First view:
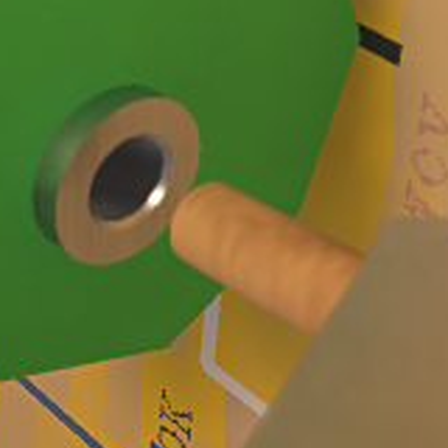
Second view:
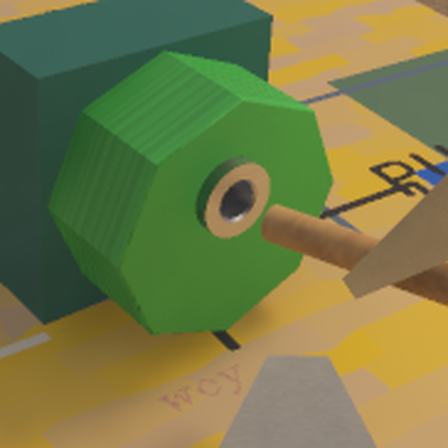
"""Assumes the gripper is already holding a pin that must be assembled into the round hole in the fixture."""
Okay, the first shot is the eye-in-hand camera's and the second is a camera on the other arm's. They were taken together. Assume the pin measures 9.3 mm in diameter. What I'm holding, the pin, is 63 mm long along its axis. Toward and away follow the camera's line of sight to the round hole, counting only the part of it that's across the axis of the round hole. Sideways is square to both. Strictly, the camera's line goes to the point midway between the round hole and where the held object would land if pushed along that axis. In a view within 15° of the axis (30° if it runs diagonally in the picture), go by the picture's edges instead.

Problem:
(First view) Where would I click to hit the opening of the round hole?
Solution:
[131, 181]
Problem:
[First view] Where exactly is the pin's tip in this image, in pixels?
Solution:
[206, 223]
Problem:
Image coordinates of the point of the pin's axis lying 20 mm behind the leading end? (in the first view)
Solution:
[324, 288]
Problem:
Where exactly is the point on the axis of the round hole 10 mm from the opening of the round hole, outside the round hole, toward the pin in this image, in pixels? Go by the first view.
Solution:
[190, 218]
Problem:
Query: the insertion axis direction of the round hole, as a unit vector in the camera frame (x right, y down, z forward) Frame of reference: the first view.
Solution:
[-0.79, -0.33, 0.52]
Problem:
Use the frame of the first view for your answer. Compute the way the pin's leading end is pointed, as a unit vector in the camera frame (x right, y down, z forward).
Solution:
[-0.70, -0.20, 0.69]
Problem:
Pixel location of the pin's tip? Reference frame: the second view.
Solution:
[272, 223]
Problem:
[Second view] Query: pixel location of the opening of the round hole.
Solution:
[238, 201]
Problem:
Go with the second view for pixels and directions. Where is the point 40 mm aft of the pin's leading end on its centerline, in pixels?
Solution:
[410, 271]
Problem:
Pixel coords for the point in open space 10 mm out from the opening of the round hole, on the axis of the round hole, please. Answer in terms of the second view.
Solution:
[264, 219]
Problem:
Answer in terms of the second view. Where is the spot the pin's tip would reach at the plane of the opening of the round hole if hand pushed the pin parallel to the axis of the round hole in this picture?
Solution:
[240, 200]
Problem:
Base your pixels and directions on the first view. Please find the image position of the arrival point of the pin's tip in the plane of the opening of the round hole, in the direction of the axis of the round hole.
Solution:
[131, 176]
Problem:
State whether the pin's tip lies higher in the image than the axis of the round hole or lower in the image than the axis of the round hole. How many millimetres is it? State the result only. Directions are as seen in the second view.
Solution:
Higher, 0.5 mm
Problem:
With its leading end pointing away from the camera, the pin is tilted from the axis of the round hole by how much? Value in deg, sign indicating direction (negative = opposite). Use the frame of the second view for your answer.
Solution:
-2
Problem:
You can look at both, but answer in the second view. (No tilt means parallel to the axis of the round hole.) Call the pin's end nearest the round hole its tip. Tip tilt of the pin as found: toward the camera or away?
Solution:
As found, the tip is tilted 2° toward the camera.
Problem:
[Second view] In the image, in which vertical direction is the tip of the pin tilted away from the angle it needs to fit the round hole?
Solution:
Down
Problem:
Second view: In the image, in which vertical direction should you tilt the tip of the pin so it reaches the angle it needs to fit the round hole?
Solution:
Up
